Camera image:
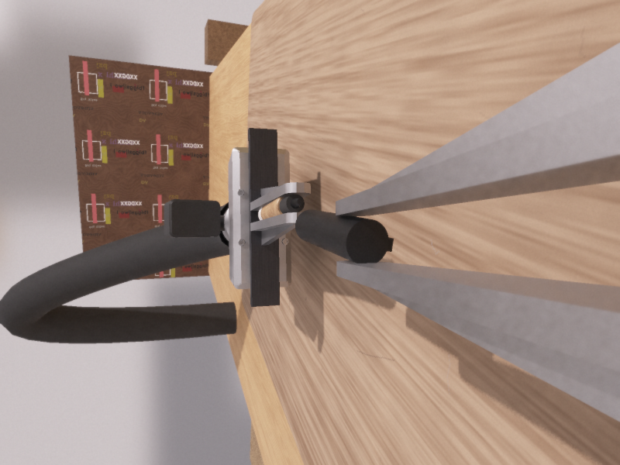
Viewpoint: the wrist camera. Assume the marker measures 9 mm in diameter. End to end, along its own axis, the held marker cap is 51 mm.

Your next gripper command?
Swing the held marker cap's rear end 3° to the left and 7° toward the top of the picture, pivoting on its leading end. Shift the held marker cap 2.9 mm to the left and 10.2 mm toward the top of the picture. Then guide it straight on.
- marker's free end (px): (300, 201)
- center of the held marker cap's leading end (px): (310, 225)
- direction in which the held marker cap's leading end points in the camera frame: [-0.31, -0.11, 0.95]
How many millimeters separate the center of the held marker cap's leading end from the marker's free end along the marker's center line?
Unclear from nearly end-on: roughly 1 to 18 mm. A side view would help.
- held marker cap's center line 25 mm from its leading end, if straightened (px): (330, 222)
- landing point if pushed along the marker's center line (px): (307, 226)
